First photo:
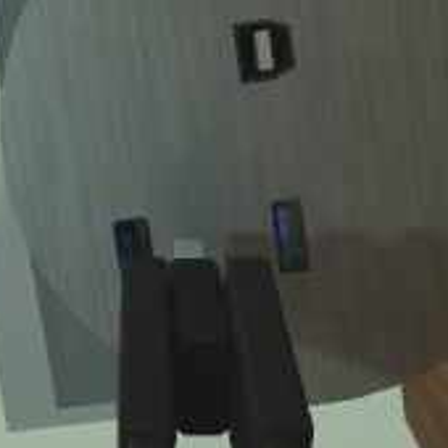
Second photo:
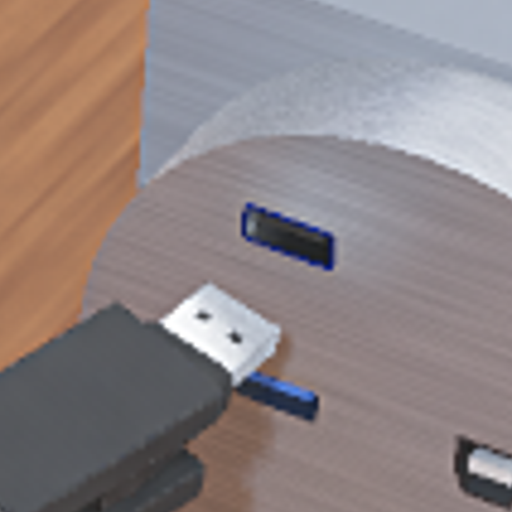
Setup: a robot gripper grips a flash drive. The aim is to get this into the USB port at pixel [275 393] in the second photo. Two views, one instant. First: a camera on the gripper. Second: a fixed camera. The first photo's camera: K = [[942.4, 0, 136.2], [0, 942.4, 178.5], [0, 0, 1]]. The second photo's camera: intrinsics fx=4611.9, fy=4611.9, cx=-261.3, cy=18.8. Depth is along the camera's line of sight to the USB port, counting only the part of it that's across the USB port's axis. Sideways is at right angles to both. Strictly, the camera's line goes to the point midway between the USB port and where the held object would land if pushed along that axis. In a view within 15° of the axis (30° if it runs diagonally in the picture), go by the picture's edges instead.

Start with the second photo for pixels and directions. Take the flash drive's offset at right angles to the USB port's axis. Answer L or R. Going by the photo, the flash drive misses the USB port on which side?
L

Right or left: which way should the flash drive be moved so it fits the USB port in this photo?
right

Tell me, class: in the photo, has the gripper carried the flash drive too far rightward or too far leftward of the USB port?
It has carried it too far leftward.

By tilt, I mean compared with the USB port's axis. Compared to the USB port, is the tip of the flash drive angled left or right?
Right.

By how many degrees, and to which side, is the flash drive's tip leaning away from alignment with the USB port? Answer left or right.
6 degrees, right

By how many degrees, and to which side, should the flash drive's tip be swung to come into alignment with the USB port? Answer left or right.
6 degrees, left

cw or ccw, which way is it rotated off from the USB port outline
cw

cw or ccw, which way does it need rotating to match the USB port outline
ccw

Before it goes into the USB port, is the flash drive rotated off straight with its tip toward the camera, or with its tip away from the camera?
It's rotated with its tip toward the camera.

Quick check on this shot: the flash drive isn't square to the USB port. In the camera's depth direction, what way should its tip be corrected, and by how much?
Away from the camera, 6°

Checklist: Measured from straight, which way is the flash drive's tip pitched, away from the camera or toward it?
The tip is pitched 6° toward the camera.

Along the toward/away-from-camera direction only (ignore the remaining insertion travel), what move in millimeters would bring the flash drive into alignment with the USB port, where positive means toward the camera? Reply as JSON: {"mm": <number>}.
{"mm": -14.8}

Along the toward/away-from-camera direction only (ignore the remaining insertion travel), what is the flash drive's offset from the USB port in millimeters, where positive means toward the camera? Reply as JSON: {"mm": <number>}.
{"mm": 14.8}

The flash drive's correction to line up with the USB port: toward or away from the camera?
Away
